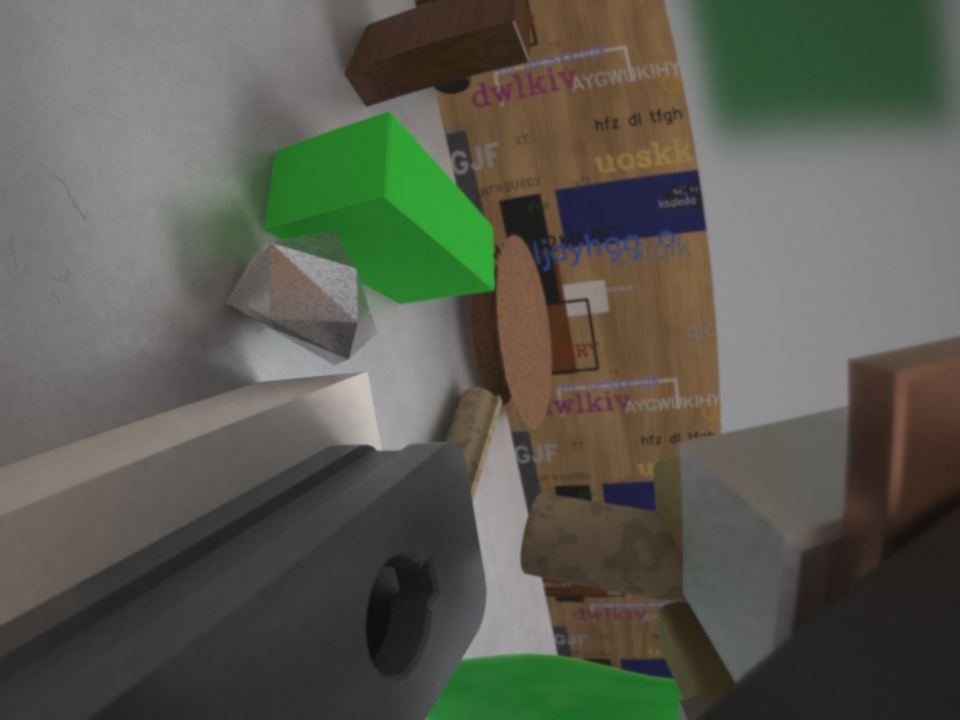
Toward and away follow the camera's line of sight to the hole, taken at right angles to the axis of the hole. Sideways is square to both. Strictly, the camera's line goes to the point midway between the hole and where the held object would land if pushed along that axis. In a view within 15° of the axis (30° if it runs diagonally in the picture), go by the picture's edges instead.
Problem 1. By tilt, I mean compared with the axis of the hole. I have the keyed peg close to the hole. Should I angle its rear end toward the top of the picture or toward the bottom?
Top
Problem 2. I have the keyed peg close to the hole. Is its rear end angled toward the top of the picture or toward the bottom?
Bottom
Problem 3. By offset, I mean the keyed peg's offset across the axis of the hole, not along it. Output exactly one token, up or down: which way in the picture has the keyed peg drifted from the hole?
up
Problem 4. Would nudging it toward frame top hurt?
Yes
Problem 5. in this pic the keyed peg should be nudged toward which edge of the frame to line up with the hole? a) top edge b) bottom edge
b
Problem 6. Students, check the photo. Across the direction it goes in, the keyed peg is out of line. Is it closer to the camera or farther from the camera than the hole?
Farther
